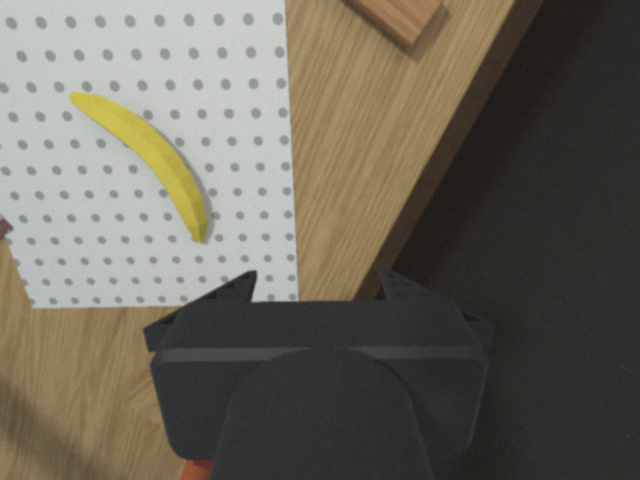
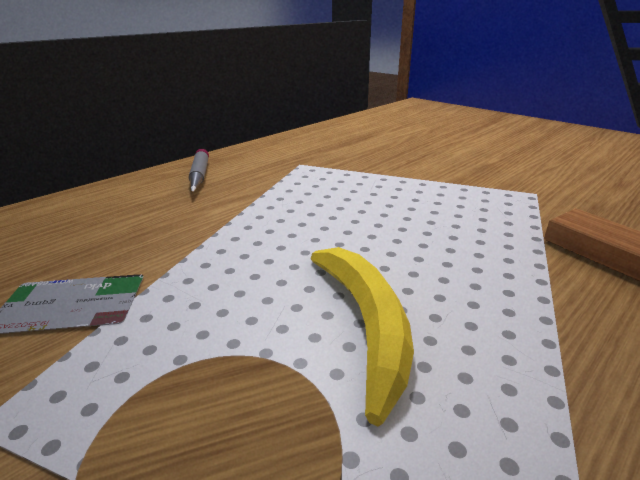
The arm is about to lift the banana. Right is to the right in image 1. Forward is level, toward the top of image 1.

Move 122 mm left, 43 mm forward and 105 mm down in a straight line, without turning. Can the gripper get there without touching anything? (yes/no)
yes
